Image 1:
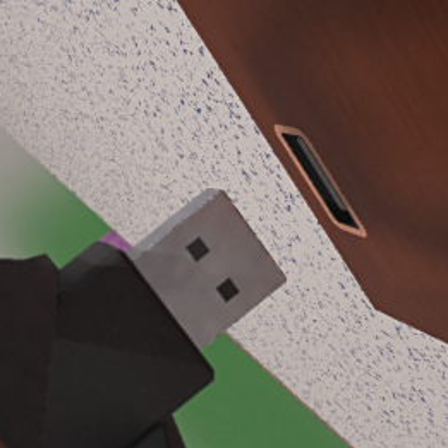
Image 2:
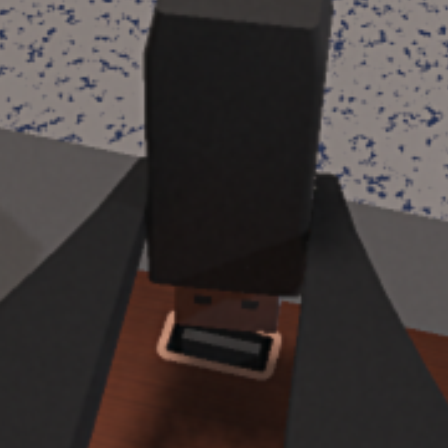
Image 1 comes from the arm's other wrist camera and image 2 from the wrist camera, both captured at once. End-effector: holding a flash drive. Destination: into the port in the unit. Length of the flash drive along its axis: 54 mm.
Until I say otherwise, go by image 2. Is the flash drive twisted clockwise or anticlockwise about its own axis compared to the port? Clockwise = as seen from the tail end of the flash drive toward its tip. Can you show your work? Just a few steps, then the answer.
Across its tip, its midline runs from (176, 307) to (279, 318)
Matched to the port, that would run from (178, 301) to (277, 323)
So it's rolled about 7° anticlockwise
=> anticlockwise
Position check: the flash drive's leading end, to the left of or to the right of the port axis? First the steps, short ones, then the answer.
Tip at (227, 312), port at (219, 343)
Gap along the axis ≈ 9.9 mm
Pushed straight in, it lands at (226, 358)
Its miss has a component of 6.7 px to the right
Scale that way ≈ 8.25 px/mm
Offset = 6.7 / 8.25 = 0.8 mm
=> right
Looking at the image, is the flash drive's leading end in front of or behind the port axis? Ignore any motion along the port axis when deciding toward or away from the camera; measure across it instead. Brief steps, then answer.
Image 2: tip at (227, 312), port at (219, 343)
Image 1: tip at (248, 232), port at (320, 180)
Let g be the gap along the axis, d the offset away from image 2's camera, and s the offset to the right in image 2
s ≈ 0.8 mm
In image 2 it looks 3.4 mm out along the axis: 0.52 g + 0.85 d = 3.4
In image 1 it looks 8.7 mm out along the axis: 0.95 g + 0.3 d - 0.06 s = 8.7
Solving: g = 9.8 mm, d = -2.0 mm
=> in front
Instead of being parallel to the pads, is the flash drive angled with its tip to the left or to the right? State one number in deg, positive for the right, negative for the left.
-1
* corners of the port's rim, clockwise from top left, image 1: (279, 131), (302, 135), (361, 230), (336, 221)
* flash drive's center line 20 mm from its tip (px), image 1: (96, 353)
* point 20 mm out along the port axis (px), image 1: (172, 298)
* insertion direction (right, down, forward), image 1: [0.78, -0.62, 0.03]
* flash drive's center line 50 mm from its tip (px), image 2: (241, 14)
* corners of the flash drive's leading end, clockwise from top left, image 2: (179, 290), (281, 301), (276, 335), (173, 324)
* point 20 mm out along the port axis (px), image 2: (223, 246)
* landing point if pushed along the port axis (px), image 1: (322, 173)
